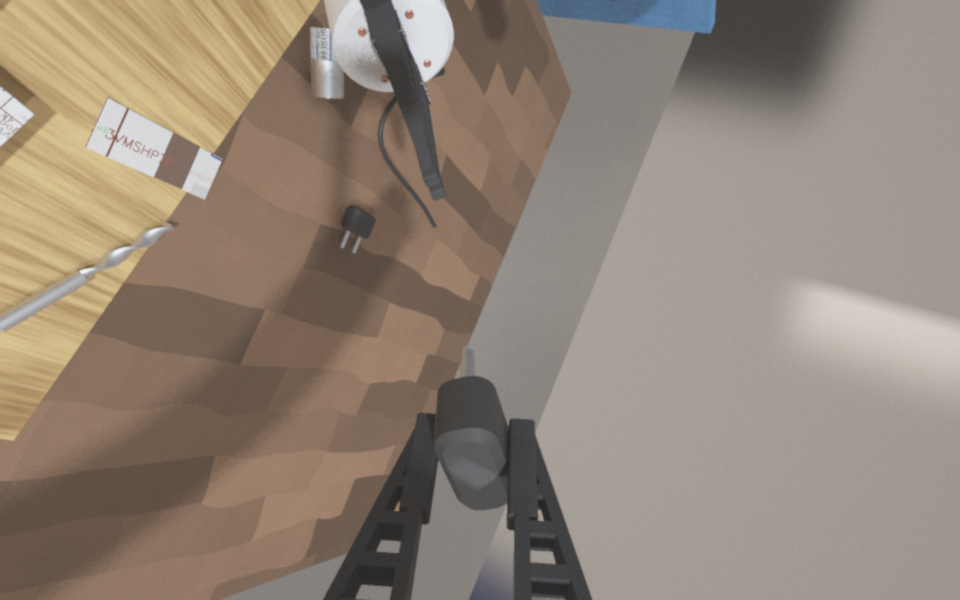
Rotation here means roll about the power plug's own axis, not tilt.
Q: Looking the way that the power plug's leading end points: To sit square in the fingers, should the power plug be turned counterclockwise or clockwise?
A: Clockwise
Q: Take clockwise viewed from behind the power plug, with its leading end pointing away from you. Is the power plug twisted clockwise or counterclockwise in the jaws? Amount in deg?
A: 16° counterclockwise
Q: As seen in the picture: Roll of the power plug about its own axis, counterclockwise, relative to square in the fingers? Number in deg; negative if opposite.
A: 16
